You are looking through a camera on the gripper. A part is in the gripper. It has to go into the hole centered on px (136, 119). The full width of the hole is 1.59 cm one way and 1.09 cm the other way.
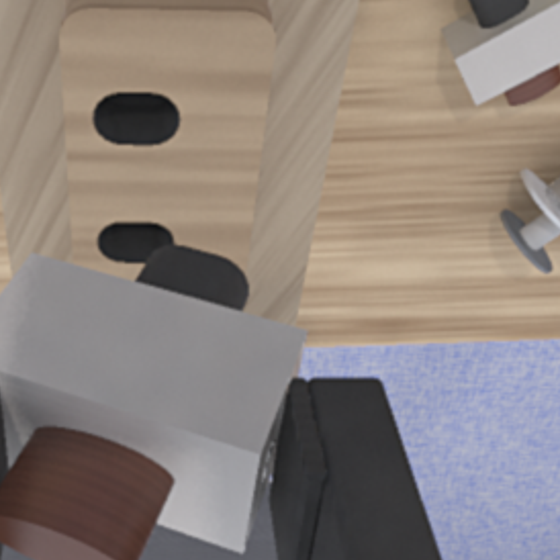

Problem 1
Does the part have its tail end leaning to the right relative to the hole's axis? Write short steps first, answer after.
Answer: Tip at (199, 276)
30 mm back along its center line: (112, 439)
If it were straight, that would be at (208, 453)
The difference has a component of 95.8 px to the left
At about 8.77 px/mm, that's 95.8 / 8.77 = 10.9 mm
Its tail end leans asin(10.9 / 30) = 21° that way, so its tip points to the right
Answer: no
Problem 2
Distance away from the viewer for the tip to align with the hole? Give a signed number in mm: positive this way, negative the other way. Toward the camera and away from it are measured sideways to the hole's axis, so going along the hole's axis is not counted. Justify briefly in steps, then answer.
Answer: Tip at (199, 276), hole at (136, 119)
Gap along the axis ≈ 48.3 mm
Pushed straight in, it lands at (190, 92)
Its miss has a component of 26.4 px toward the viewer
Scale that way ≈ 5.02 px/mm
Offset = 26.4 / 5.02 = 5.3 mm
Answer: +5.3
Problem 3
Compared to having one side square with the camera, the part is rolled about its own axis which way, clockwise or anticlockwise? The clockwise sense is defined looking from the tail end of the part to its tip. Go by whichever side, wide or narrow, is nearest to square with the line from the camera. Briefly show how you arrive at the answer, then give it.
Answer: Across its tip, its midline runs from (152, 263) to (247, 289)
Square to the camera, that would run from (154, 252) to (244, 300)
So it's rolled about 17° anticlockwise
Answer: anticlockwise
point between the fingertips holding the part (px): (141, 438)
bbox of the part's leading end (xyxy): [152, 244, 248, 307]
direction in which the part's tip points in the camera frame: [0.37, -0.68, 0.64]
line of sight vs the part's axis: 45 deg
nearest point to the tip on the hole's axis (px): (130, 304)
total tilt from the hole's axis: 21 deg
